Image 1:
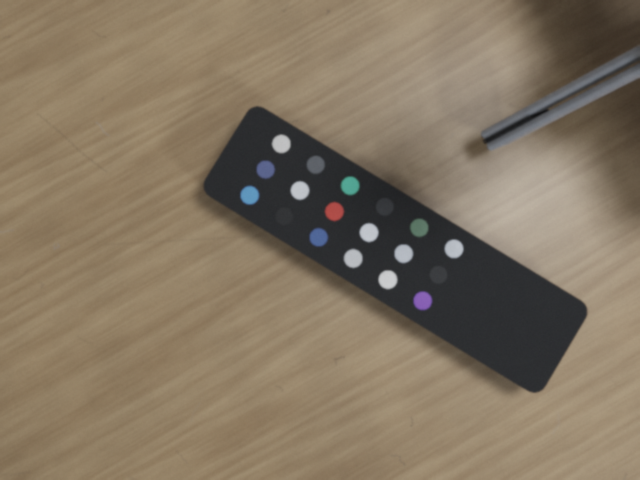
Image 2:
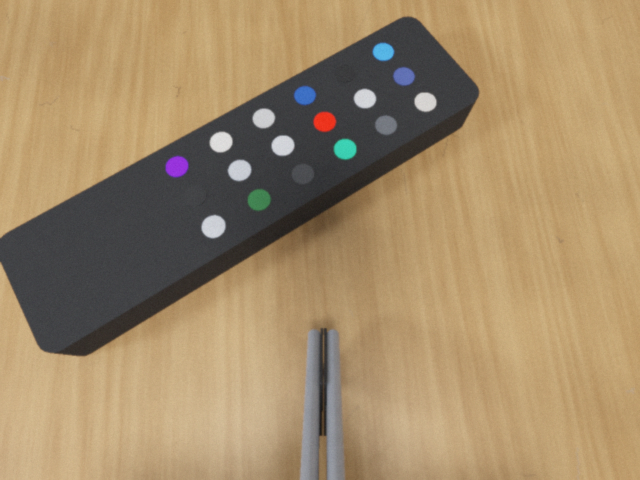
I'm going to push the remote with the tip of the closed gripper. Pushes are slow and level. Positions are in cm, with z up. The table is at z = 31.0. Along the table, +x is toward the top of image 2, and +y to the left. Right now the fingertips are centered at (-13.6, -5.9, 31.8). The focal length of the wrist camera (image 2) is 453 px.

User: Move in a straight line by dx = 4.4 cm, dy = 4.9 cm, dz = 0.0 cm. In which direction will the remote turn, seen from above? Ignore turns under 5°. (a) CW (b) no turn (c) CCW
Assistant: a

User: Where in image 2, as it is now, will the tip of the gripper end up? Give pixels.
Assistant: (174, 215)

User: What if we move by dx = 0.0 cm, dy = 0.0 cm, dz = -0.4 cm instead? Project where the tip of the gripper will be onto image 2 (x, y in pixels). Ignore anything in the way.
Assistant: (323, 353)

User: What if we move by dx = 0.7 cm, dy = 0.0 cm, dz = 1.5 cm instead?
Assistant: (323, 324)
